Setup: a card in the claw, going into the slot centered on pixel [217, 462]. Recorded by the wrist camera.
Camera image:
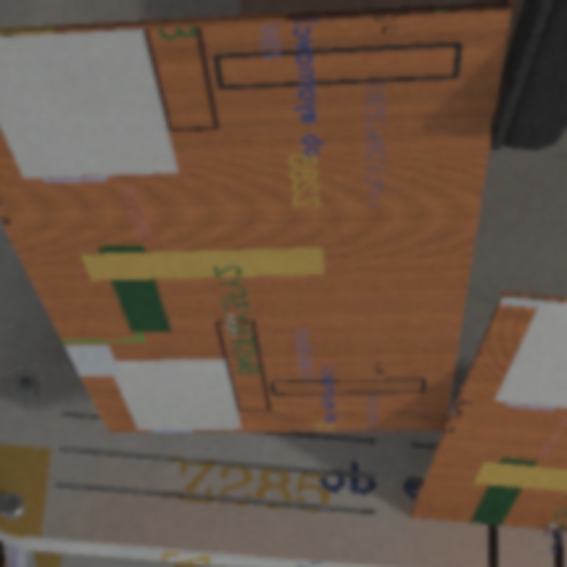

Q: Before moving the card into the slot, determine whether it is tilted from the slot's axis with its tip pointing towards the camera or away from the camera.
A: Away
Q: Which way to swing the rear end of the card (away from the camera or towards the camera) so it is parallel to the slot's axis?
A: Away
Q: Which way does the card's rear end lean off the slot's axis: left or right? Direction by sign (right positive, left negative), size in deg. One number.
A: -9
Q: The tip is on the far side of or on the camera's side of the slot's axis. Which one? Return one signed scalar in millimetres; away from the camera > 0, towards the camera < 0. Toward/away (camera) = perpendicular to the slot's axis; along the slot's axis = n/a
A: -0.1
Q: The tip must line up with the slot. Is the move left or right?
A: Left
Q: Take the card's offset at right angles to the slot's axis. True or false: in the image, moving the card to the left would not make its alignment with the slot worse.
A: True
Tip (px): [274, 429]
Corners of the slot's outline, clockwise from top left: [63, 445], [369, 472], [369, 478], [63, 451]
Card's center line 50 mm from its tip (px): [241, 252]
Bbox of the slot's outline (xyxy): [63, 445, 369, 478]
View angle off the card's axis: 24 deg
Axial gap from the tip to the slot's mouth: 11.2 mm
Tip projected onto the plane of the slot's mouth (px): [266, 470]
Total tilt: 17 deg
